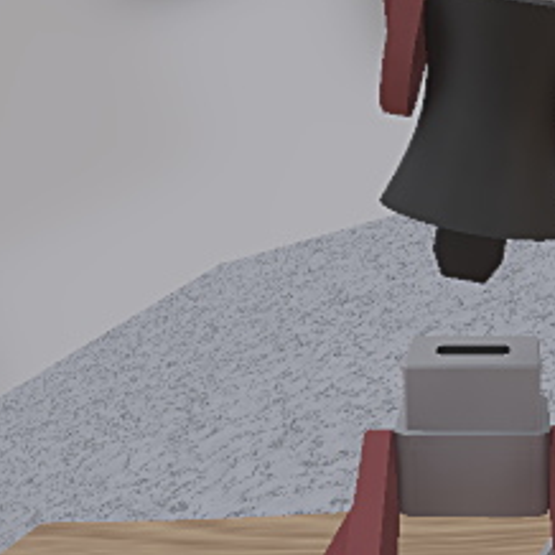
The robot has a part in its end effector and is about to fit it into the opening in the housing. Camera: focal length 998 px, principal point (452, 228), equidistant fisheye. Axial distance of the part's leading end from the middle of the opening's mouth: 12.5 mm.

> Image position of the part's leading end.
(463, 278)
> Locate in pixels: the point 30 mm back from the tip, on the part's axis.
(501, 68)
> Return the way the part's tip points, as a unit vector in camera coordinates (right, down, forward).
[-0.16, 0.94, 0.28]
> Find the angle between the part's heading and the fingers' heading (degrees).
20°
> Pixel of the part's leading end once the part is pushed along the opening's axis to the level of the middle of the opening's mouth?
(465, 361)
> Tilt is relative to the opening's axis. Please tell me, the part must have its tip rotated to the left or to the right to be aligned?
To the right.
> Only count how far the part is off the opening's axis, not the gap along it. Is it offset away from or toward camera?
Toward
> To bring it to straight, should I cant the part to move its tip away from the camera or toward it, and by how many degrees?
Tip toward the camera, 4°
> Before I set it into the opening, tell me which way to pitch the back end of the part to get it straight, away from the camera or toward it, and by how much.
Away from the camera by 4°
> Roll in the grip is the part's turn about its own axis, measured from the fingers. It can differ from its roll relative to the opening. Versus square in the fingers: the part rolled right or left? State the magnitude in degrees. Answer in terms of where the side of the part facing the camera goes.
0°
